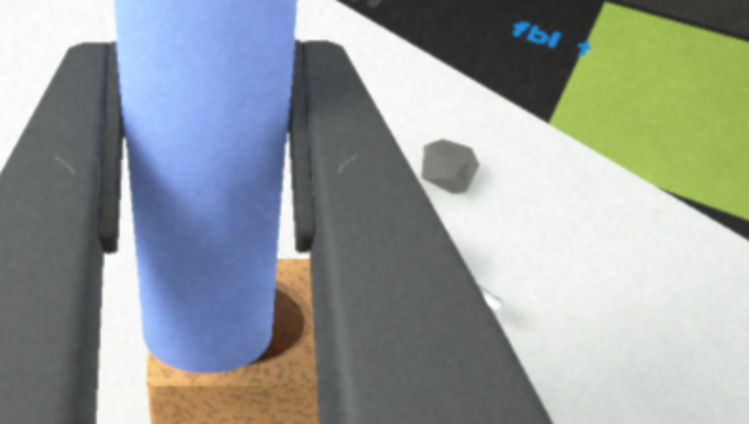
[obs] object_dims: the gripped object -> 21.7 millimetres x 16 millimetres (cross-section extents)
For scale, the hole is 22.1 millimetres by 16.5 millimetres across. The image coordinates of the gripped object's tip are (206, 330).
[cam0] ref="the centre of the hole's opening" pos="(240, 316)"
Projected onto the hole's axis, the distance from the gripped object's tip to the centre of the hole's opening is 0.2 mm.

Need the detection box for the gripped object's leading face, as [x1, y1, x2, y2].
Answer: [142, 291, 271, 373]
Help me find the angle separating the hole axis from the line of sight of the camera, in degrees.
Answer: 35°
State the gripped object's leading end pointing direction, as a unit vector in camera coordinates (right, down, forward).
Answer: [0.01, 0.76, 0.65]
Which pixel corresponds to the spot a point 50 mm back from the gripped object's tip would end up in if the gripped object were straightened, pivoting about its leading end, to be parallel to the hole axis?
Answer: (205, 105)
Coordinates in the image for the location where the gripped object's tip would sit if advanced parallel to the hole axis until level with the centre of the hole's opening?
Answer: (206, 331)
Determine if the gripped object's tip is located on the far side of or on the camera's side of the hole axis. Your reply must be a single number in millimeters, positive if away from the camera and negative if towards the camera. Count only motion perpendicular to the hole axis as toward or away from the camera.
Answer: -3
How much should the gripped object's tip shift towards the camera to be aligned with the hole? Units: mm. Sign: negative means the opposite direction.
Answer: -3
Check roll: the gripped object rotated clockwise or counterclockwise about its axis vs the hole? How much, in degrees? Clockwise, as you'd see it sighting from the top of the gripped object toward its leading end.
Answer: 0°
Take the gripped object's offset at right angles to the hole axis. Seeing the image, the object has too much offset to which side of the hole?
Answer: The left
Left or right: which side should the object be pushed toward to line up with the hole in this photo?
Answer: right
